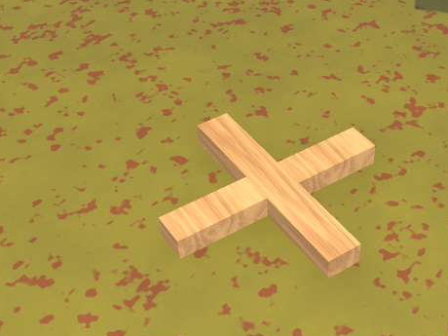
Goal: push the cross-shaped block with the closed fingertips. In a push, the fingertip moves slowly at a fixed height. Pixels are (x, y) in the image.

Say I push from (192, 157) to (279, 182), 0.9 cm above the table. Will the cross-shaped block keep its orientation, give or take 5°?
No
